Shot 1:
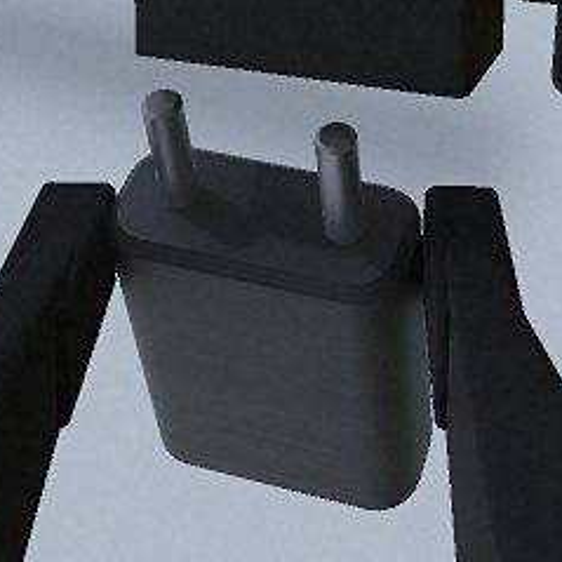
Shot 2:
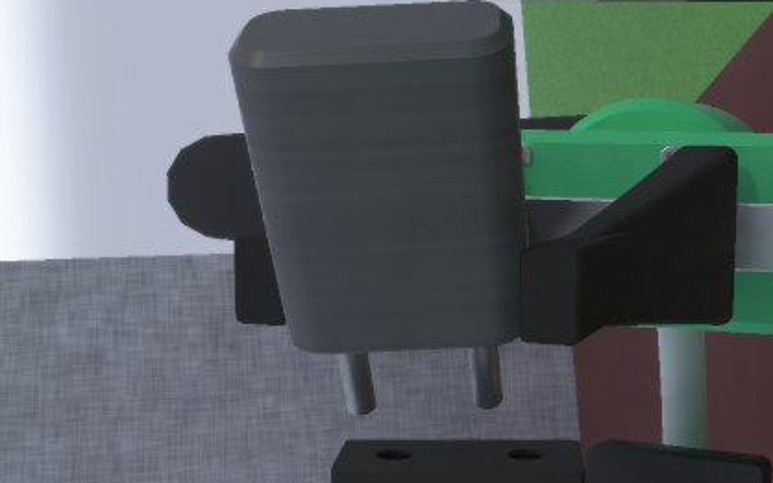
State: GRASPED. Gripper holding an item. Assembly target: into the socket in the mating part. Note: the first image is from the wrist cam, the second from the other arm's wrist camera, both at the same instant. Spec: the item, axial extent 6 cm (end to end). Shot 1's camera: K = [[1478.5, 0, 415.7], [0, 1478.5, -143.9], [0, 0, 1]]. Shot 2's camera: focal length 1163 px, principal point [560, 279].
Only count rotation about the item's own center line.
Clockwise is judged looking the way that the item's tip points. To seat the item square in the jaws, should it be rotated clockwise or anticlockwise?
Clockwise
